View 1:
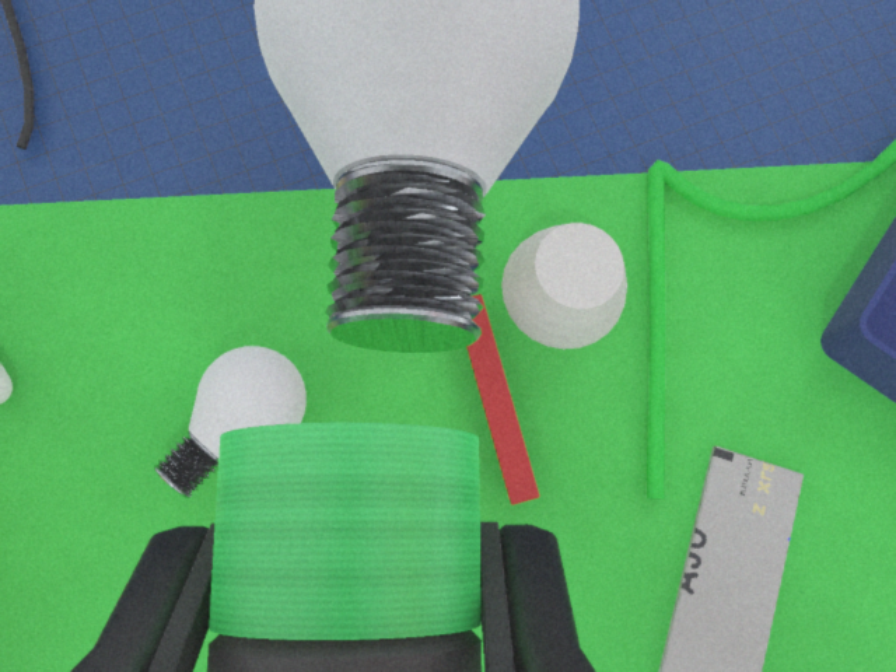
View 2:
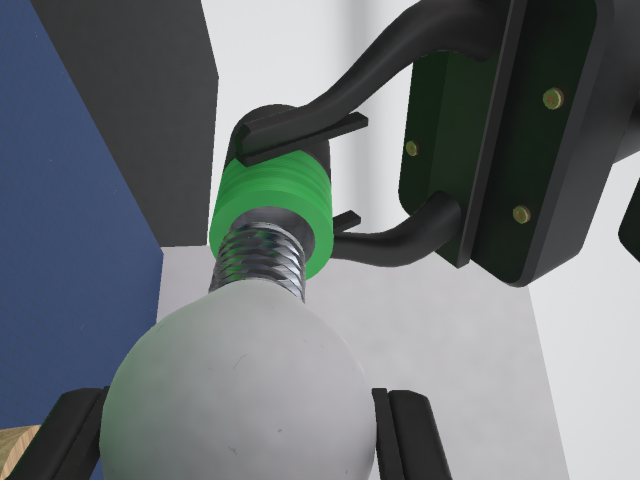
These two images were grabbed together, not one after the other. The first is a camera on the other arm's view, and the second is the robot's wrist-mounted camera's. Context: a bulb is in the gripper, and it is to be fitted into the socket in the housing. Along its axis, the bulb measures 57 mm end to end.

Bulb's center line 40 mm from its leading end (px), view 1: x=418, y=5
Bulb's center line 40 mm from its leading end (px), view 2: x=241, y=434
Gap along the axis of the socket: 10.9 mm
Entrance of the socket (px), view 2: x=271, y=242
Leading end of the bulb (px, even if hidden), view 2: x=261, y=256
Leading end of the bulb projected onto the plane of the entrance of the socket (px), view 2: x=265, y=222

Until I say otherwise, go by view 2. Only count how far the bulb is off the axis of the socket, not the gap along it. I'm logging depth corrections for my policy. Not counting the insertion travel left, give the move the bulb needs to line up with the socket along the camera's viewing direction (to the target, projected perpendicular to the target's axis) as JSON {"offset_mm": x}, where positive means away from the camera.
{"offset_mm": 5.0}

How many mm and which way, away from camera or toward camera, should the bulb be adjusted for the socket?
5.0 mm away from the camera.
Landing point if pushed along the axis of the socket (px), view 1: x=402, y=440

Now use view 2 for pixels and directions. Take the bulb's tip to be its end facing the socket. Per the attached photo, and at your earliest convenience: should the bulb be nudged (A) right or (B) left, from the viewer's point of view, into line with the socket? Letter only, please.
A

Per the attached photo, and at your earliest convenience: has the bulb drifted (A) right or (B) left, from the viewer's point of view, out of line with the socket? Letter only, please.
B
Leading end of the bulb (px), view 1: x=403, y=337
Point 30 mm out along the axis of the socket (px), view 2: x=261, y=351

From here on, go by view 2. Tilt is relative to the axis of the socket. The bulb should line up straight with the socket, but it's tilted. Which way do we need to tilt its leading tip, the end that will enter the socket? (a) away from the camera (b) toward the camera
b

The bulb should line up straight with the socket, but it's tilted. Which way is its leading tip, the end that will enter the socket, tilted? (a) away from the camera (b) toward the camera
a
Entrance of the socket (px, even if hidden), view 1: x=351, y=439

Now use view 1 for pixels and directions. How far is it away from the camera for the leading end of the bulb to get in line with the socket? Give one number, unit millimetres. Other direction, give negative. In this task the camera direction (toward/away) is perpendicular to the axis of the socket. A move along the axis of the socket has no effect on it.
-0.6

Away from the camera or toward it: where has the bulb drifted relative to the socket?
Away from it
